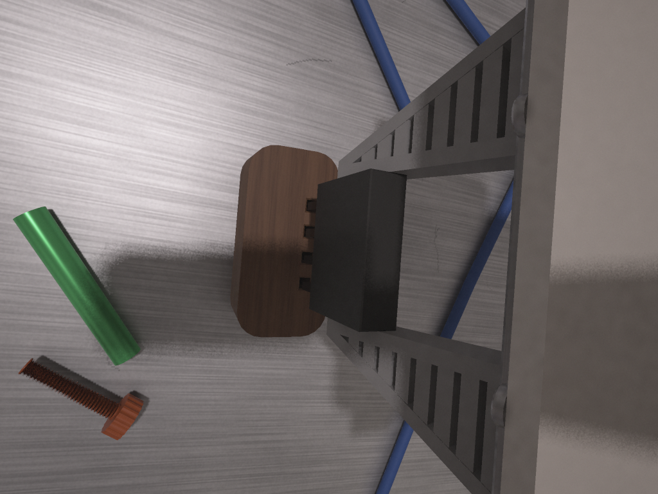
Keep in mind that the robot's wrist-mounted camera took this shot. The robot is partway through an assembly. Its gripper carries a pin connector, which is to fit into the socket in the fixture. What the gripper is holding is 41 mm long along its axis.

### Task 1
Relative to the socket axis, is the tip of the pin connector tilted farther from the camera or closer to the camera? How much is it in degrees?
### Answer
3° closer
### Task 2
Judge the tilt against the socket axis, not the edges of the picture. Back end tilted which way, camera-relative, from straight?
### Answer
Away from the camera.
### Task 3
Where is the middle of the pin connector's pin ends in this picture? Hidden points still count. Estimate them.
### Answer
(308, 246)
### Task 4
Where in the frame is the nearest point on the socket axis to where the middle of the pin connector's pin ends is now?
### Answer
(309, 245)
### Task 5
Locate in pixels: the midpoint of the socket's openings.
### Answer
(308, 244)
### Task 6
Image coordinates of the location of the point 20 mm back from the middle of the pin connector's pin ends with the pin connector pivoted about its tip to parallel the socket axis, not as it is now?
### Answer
(332, 253)
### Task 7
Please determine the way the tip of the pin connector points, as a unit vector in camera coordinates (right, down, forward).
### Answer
[-0.43, -0.03, 0.90]
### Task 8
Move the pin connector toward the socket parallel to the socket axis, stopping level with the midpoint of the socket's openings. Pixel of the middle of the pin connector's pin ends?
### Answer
(307, 245)
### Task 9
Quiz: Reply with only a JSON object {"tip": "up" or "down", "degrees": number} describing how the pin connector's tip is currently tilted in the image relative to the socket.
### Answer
{"tip": "down", "degrees": 5}
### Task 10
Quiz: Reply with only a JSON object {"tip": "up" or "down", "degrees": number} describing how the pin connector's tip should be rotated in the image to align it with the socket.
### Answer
{"tip": "up", "degrees": 5}
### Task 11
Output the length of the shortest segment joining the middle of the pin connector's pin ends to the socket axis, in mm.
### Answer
1
